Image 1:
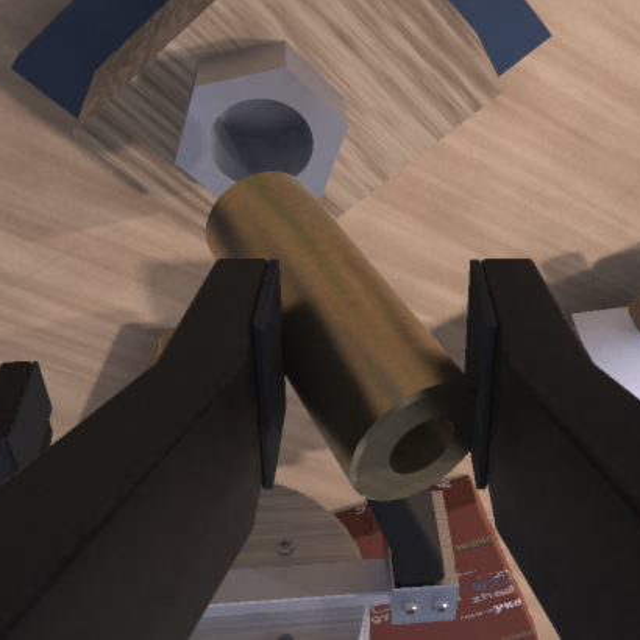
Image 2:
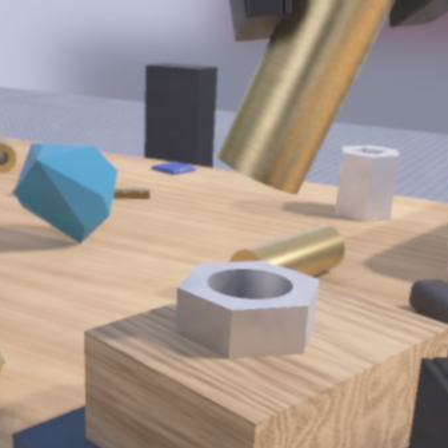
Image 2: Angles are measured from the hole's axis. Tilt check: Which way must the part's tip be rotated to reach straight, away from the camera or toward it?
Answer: The tip must be rotated 4° away from the camera.

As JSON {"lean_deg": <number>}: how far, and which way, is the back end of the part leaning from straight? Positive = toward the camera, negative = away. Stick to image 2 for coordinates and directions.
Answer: {"lean_deg": -4}

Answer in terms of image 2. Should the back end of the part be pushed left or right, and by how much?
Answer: Left, 22°
